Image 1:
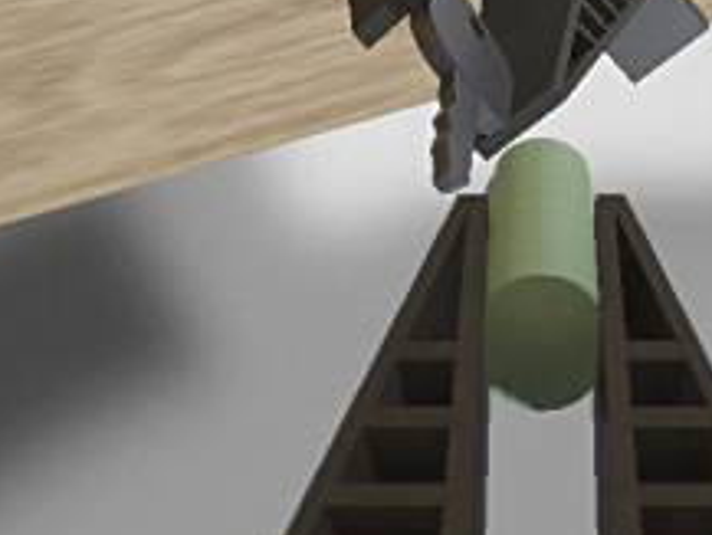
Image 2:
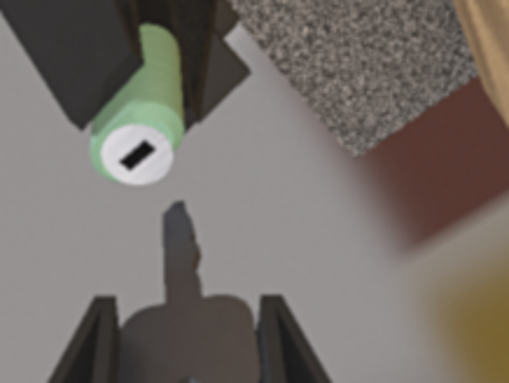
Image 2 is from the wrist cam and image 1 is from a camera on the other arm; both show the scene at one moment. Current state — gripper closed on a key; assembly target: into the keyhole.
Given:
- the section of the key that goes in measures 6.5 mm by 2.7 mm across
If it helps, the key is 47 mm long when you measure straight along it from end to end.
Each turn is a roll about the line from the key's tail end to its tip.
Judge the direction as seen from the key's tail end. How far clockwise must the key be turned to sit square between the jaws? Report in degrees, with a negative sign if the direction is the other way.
11
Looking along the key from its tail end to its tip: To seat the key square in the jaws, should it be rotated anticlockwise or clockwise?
Clockwise
